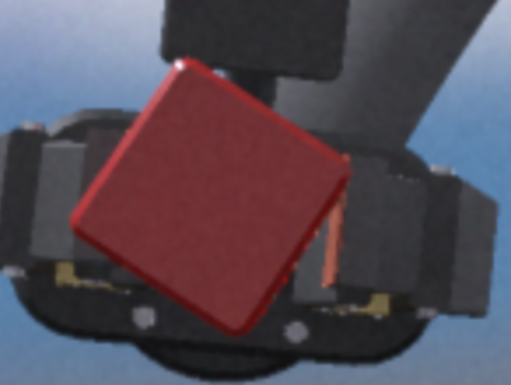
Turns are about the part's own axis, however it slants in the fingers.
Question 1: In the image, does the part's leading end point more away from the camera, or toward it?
Toward
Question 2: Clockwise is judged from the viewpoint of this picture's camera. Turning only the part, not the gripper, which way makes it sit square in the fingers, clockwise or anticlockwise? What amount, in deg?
27° anticlockwise
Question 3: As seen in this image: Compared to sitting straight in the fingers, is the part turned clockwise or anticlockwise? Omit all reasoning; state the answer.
Clockwise
